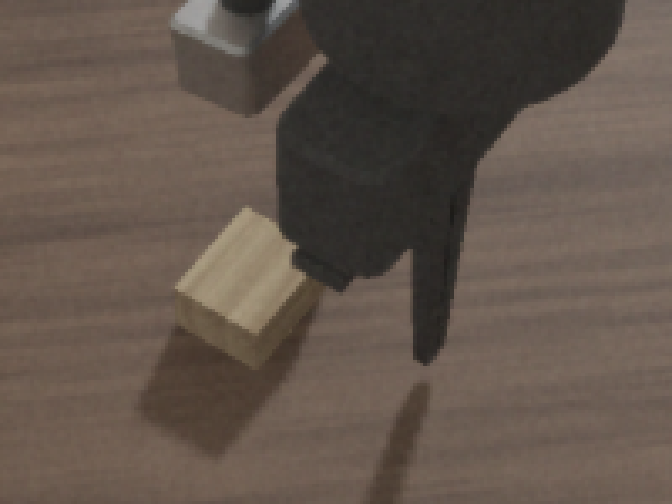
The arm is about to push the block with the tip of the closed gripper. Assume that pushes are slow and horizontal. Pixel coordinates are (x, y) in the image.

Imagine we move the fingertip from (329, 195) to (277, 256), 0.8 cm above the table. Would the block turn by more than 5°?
No.
